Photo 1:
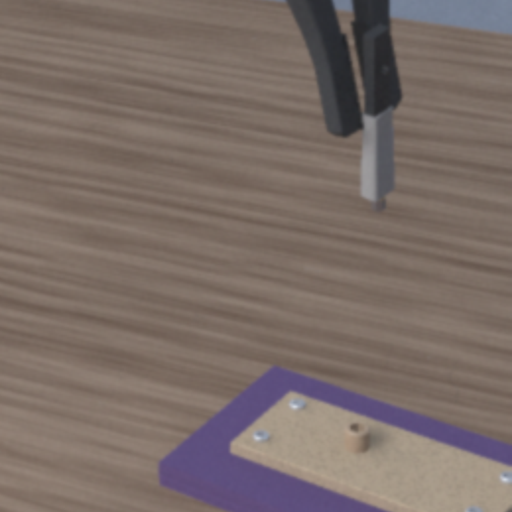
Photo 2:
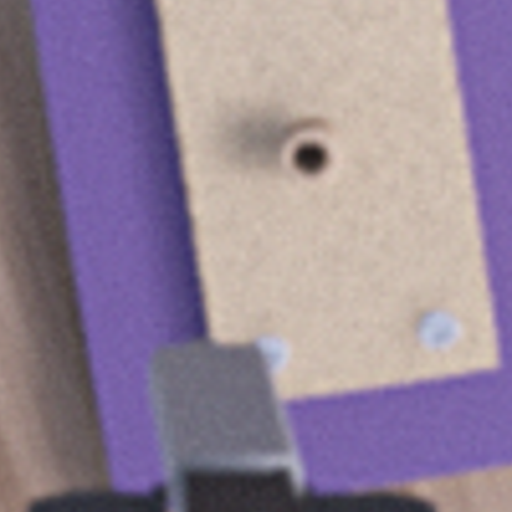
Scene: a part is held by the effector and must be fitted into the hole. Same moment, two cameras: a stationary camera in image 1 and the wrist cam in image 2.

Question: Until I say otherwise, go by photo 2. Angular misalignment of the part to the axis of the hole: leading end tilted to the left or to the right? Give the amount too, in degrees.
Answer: 6° left

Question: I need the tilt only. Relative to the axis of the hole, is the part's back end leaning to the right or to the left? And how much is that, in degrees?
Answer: 6° right

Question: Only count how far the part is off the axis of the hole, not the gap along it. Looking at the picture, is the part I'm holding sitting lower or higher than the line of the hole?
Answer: lower

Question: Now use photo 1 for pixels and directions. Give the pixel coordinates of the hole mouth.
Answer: (357, 427)

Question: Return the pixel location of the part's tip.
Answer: (378, 207)

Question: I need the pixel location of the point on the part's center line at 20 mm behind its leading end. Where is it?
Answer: (377, 136)

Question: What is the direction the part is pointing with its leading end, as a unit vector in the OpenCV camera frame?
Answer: [0.14, 0.80, 0.58]

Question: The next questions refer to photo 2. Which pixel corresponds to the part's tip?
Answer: (205, 359)

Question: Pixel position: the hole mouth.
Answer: (310, 158)

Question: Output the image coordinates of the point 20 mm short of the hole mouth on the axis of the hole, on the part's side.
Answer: (311, 208)

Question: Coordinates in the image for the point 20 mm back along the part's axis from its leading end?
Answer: (227, 450)

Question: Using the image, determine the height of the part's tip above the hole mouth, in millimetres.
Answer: 58

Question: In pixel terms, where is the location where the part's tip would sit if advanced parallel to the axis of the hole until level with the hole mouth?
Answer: (234, 170)

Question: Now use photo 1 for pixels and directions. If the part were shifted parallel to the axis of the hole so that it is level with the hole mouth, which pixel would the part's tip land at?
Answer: (372, 413)

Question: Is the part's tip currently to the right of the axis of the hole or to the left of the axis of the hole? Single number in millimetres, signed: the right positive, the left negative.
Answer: 4
